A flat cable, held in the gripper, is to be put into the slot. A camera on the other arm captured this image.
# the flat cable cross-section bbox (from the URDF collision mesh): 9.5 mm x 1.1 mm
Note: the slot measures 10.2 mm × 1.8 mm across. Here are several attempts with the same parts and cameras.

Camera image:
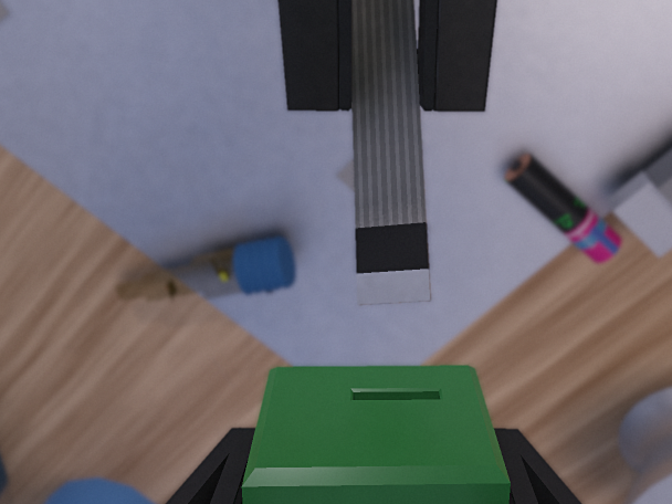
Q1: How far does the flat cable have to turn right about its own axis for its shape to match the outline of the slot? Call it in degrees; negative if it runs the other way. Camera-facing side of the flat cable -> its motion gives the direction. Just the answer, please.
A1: 15
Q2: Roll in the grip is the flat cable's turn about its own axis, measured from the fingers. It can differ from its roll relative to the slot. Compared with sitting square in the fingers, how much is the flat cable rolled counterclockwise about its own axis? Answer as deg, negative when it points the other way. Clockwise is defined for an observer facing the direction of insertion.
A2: -16
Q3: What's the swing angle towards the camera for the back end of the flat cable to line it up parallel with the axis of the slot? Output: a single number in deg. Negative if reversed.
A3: 31

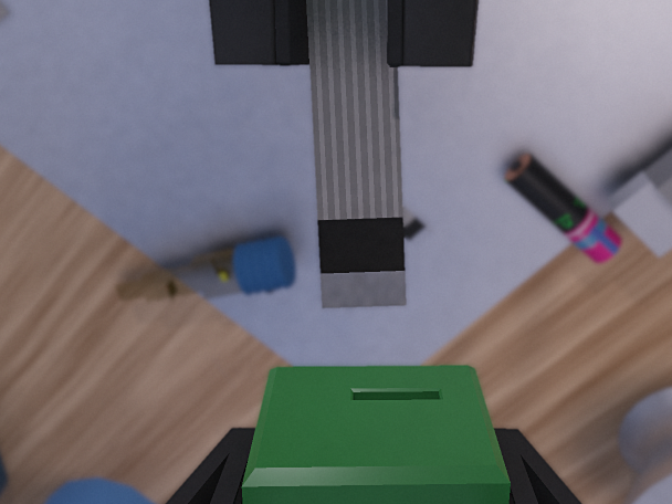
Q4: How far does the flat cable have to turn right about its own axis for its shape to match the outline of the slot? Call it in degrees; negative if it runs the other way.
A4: 2
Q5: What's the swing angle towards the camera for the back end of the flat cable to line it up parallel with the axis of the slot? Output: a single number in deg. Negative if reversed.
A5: 11
